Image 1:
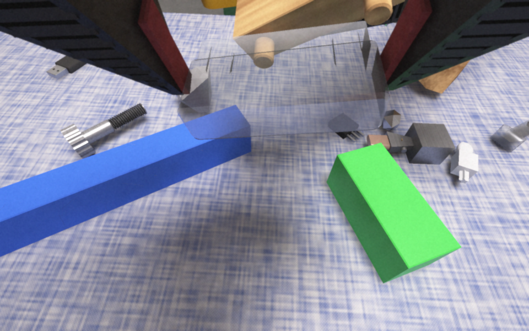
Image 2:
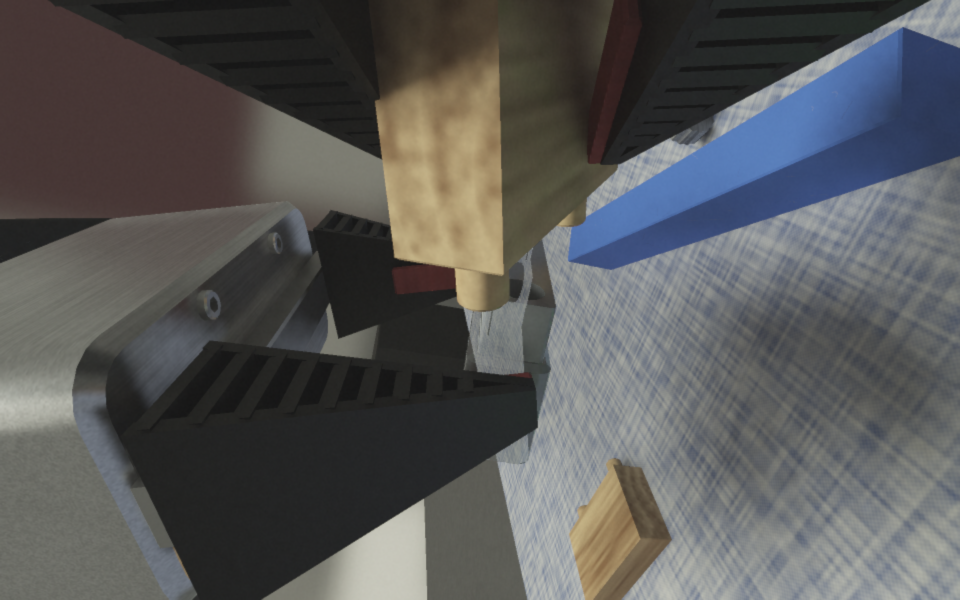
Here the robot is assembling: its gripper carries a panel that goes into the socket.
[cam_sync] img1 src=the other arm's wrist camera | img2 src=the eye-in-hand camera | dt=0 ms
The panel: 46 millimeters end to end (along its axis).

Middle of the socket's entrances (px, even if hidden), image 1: (281, 46)
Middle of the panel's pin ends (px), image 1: (313, 42)
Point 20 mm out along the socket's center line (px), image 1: (282, 10)
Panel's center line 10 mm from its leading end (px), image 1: (313, 18)
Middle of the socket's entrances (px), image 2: (518, 250)
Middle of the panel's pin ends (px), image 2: (532, 254)
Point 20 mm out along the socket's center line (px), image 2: (538, 146)
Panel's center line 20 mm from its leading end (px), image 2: (533, 137)
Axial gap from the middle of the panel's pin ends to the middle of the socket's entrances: 2.9 mm
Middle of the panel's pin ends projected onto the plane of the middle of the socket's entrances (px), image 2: (529, 270)
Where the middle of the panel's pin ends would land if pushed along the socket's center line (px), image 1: (314, 48)

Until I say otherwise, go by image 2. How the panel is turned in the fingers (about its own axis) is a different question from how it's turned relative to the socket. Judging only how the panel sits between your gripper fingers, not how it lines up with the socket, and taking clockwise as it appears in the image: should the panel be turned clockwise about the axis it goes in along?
No

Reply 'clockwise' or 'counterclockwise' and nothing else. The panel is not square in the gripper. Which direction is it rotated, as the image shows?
clockwise

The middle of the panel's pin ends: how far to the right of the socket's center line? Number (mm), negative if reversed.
+2.8

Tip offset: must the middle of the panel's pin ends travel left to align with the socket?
Yes

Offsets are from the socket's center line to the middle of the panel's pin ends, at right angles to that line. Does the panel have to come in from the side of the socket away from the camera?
No

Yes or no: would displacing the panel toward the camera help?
No

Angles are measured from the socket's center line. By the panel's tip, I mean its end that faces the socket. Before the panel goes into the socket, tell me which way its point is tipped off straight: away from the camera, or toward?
Away

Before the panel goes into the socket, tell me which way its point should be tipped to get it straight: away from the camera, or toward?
Toward

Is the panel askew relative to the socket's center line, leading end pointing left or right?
Right

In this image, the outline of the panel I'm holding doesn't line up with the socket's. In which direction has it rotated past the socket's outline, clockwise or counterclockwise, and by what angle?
Clockwise, 23°.

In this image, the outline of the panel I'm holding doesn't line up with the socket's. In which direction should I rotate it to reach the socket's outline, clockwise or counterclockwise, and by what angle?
Counterclockwise, 23°.

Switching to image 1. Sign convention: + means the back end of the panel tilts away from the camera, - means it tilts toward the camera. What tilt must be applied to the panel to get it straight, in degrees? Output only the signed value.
+11

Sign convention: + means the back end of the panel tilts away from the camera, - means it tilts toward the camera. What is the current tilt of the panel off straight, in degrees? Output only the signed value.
-11
